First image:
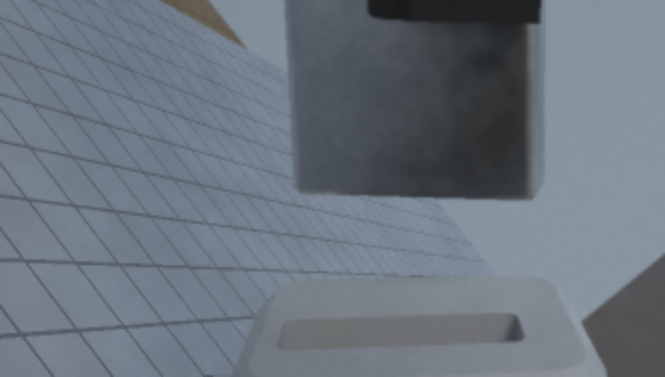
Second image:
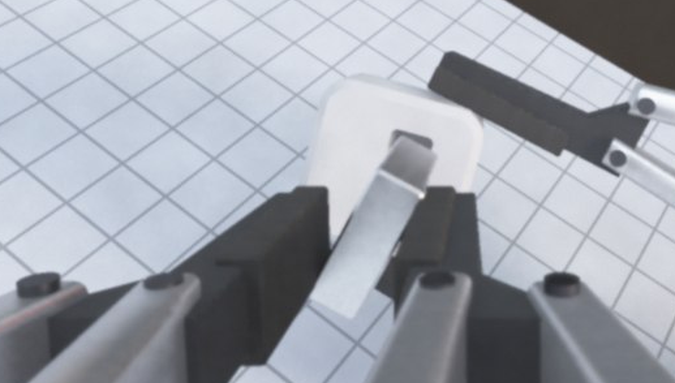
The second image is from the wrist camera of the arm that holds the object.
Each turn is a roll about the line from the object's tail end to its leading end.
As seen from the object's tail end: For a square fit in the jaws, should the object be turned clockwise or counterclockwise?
counterclockwise
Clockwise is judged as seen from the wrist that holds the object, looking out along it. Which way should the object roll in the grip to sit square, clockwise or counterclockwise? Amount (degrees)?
counterclockwise, 28.9°
